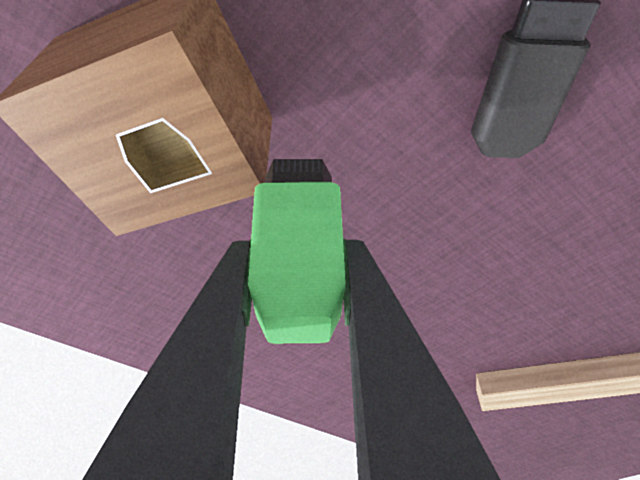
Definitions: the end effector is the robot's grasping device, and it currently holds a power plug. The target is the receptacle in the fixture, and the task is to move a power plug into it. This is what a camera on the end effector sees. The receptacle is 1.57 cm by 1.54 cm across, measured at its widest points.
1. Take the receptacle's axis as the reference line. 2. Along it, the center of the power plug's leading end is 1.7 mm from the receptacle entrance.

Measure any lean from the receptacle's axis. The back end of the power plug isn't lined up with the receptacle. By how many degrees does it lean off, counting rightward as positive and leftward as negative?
+4°
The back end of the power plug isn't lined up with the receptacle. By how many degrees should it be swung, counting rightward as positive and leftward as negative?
-4°
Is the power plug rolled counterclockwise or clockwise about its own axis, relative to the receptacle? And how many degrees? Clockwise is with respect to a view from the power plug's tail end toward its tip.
clockwise, 20°
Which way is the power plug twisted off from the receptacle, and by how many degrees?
Clockwise, 20°
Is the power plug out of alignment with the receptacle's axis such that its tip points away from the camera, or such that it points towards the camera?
towards
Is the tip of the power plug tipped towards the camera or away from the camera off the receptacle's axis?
towards
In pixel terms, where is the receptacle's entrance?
(161, 156)
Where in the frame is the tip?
(298, 180)
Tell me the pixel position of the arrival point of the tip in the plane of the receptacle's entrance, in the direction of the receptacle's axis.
(298, 175)
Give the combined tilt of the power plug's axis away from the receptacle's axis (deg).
12°
